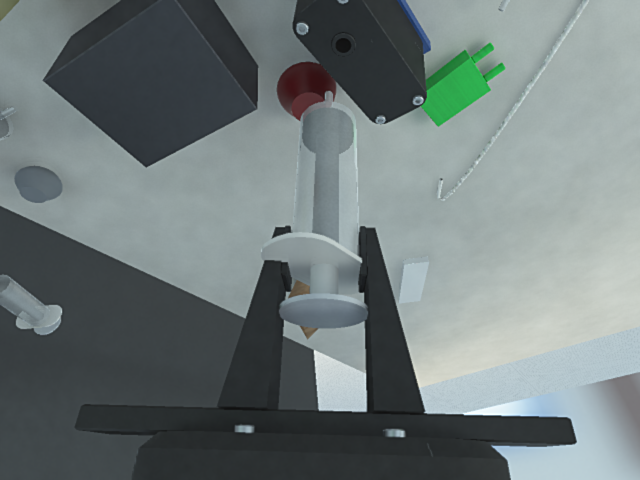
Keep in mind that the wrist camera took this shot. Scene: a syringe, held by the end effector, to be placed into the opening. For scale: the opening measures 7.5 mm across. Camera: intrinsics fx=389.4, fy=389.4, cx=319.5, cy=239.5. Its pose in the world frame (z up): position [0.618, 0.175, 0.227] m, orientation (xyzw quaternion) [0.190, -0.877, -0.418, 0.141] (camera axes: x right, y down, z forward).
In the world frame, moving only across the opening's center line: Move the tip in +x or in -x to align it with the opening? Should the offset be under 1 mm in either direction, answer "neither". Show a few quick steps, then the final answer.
Move right ≈ 4.5 mm, along [-0.90, -0.40, 0.16]
Move away from the camera ≈ -1.5 mm, along [-0.42, 0.90, -0.15]
x: 4.5 × -0.9 + -1.5 × -0.42 = -3.4 mm
Answer: -x

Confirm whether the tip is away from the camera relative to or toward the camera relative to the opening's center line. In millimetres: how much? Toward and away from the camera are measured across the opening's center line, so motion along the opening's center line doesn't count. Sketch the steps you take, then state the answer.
Tip at (328, 94), opening at (343, 45)
Gap along the axis ≈ 31.8 mm
Pushed straight in, it lands at (333, 47)
Its miss has a component of 3.1 px away from the camera
Scale that way ≈ 2.0 px/mm
Offset = 3.1 / 2.0 = 1.6 mm
Answer: 1.6 mm away

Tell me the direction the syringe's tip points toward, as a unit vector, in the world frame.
[-0.04, -0.18, -0.98]

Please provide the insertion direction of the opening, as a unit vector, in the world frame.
[-0.09, -0.20, -0.98]

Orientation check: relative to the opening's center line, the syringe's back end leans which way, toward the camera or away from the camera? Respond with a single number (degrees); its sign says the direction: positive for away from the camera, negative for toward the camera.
0

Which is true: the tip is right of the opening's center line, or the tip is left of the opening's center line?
Left

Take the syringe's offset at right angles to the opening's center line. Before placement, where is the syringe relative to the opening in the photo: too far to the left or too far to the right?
It's too far to the left.

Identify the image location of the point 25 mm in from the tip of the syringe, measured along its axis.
(327, 137)

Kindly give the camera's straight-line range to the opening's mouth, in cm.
20.2 cm

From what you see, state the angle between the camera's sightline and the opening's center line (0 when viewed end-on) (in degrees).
34

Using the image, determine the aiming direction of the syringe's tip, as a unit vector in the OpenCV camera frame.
[0.03, -0.87, 0.50]

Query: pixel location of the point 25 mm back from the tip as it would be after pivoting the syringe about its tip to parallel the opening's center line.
(324, 137)

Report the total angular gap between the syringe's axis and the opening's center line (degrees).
3

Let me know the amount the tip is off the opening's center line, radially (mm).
4.7
